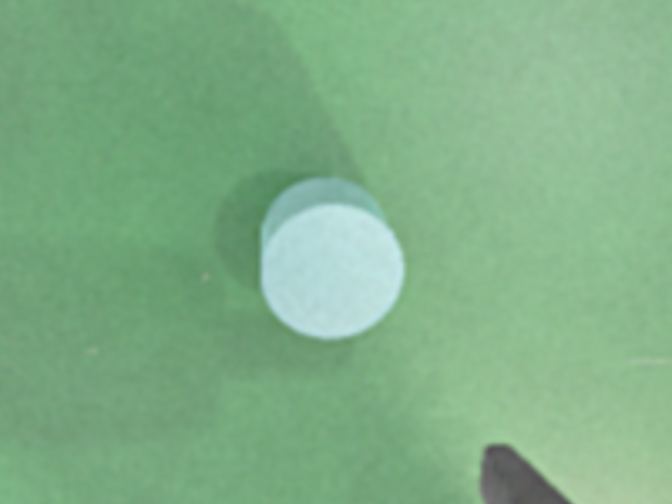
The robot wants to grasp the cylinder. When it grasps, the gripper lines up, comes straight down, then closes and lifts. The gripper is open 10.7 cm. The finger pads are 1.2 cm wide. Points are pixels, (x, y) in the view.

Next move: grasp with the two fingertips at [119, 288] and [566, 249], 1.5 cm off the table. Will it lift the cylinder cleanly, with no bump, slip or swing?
Yes
